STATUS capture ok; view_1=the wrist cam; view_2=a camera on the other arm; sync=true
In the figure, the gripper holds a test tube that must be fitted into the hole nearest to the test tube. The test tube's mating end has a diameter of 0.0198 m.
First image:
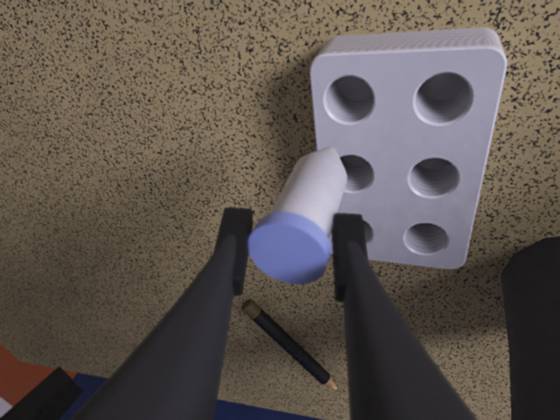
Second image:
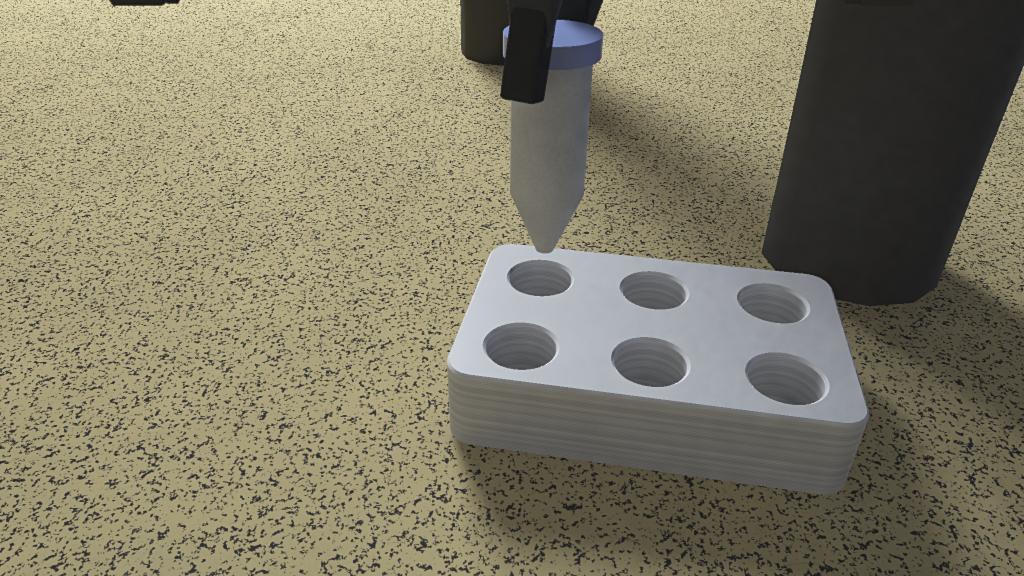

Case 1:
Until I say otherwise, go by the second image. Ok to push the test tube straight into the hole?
No. Shift the test tube 0.0060 m left and 0.0021 m to the far side. Then slide it straight in.
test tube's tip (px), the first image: (330, 152)
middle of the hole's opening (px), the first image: (348, 100)
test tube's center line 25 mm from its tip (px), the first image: (315, 187)
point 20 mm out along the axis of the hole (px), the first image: (340, 120)
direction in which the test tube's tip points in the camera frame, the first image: [0.30, -0.61, 0.73]
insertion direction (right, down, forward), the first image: [0.30, -0.61, 0.73]
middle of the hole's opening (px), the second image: (521, 345)
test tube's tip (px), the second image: (544, 249)
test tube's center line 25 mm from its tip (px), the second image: (547, 166)
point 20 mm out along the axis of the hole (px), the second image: (522, 291)
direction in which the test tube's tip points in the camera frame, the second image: [-0.01, 0.83, 0.55]
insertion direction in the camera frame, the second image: [-0.01, 0.83, 0.55]
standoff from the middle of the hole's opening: 0.0358 m
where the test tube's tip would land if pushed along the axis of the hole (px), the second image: (540, 350)
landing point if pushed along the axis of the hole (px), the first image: (346, 113)
